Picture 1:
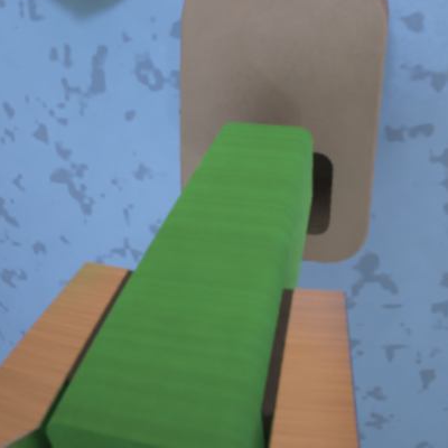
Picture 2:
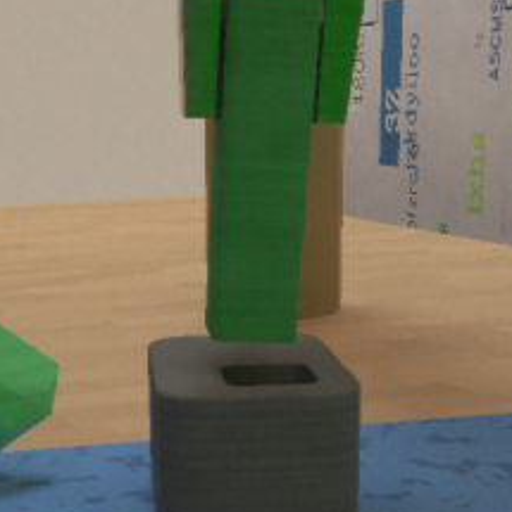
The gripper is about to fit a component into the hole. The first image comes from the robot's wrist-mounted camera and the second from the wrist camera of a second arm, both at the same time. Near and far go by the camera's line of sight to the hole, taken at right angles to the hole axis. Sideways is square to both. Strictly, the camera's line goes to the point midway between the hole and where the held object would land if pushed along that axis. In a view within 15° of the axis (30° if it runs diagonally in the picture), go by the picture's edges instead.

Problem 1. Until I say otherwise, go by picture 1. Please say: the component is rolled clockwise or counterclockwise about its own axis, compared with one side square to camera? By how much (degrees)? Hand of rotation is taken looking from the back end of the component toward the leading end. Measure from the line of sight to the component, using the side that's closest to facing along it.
counterclockwise, 19 degrees
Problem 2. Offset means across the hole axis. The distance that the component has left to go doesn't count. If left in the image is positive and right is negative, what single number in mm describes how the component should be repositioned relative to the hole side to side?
-6 mm
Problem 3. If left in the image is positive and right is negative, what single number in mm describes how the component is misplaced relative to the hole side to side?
+6 mm
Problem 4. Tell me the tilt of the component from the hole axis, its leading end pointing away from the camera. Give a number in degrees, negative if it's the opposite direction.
-2
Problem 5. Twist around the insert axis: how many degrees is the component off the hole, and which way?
2°, counterclockwise
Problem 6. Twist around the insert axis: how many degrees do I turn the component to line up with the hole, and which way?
2°, clockwise
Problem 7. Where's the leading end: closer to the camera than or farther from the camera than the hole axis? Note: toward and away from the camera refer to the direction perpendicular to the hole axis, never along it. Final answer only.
closer
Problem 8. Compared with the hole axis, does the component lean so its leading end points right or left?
left
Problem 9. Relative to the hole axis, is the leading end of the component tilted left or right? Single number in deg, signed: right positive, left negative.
-4
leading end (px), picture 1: [266, 167]
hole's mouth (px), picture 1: [285, 191]
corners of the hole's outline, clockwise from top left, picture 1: [241, 143], [334, 154], [329, 237], [241, 225]
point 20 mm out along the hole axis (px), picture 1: [267, 233]
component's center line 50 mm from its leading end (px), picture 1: [210, 327]
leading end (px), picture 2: [249, 332]
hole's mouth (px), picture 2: [267, 374]
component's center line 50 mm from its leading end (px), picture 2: [263, 111]
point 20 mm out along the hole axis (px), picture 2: [267, 287]
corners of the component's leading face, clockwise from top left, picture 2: [203, 321], [283, 323], [298, 343], [212, 342]
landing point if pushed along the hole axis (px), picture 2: [249, 366]
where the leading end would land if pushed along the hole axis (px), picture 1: [273, 154]
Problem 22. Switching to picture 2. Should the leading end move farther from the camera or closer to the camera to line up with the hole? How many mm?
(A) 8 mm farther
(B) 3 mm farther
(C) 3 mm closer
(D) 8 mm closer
D
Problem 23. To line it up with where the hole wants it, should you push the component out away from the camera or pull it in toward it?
Pull in
